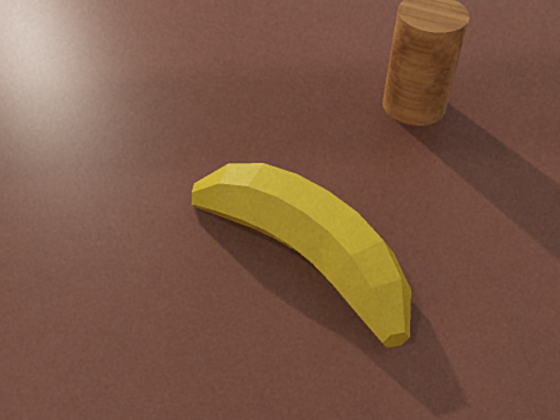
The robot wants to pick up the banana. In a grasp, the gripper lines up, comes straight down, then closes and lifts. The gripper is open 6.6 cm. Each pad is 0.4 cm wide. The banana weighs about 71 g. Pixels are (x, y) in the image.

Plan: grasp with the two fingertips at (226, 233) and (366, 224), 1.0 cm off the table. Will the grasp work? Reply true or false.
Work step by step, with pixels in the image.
Way in: clear.
The fingers overlap it by 2.0 cm from their tips.
Width at the pads: 5.1 cm
Once gripped, the pads press on it about 20° from head-on.
Weight: about 71 g
Center of mass: (308, 230), 0.5 cm horizontally from the middle of where it's gripped
The pads can hold that.
Answer: true
